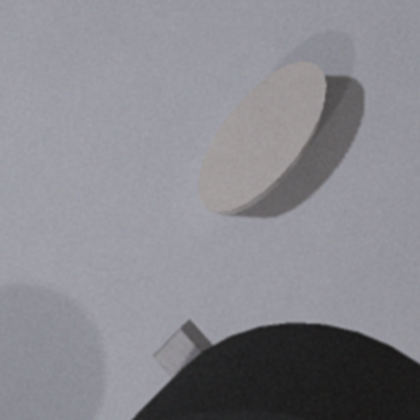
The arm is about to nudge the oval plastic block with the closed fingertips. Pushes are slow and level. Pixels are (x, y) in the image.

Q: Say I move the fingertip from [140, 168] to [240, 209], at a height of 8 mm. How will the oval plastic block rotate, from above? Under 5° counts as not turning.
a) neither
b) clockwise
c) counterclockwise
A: c
